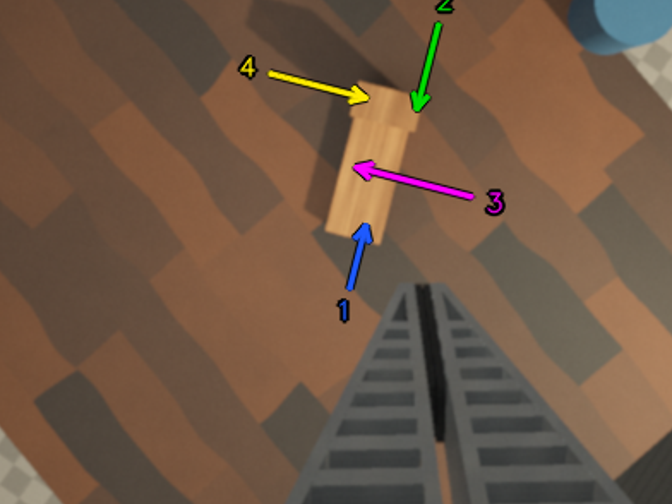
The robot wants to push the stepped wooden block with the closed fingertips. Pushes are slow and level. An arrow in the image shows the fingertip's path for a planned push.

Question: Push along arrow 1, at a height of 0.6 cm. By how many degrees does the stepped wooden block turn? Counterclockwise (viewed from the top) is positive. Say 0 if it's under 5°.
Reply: 0
